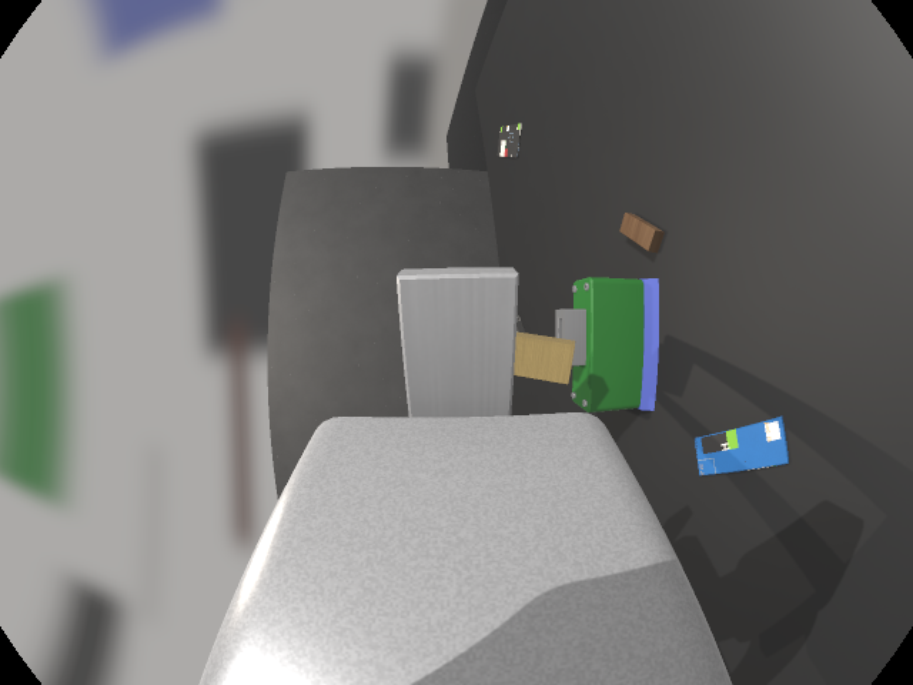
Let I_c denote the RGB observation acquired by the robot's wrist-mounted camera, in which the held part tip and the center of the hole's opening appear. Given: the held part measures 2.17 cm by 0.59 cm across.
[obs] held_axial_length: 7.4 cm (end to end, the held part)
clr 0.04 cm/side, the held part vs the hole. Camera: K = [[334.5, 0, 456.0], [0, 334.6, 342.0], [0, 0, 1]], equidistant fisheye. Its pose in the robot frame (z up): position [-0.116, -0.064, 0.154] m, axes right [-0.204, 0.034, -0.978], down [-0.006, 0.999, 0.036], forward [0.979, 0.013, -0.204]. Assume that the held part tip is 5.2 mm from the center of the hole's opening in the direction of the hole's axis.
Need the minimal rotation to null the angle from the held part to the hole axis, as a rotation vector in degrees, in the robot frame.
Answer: [-10, -20, 2]
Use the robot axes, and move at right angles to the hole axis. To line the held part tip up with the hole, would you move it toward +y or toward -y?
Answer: -y
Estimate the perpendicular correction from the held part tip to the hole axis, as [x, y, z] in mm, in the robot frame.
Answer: [35.1, -13.0, -7.3]
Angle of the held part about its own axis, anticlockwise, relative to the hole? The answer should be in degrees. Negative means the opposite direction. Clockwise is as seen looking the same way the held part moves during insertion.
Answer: -18
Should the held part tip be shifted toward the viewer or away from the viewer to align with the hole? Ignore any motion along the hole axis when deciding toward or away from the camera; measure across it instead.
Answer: away
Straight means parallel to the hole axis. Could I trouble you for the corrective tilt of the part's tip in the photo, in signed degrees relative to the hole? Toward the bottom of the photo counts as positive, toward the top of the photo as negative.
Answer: -10°
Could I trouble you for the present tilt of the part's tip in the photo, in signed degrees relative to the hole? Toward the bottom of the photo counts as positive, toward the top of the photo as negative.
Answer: +10°
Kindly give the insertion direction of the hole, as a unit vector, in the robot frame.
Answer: [-0.20, 0.01, -0.98]
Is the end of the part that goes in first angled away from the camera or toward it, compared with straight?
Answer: toward
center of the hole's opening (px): [559, 337]
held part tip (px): [572, 362]
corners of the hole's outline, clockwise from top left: [558, 318], [561, 318], [561, 356], [558, 354]
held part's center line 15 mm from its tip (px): [543, 358]
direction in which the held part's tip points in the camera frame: [0.93, 0.15, -0.33]
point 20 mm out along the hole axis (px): [528, 337]
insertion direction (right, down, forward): [1.00, -0.02, 0.00]
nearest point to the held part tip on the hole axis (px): [551, 337]
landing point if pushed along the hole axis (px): [581, 362]
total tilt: 22°
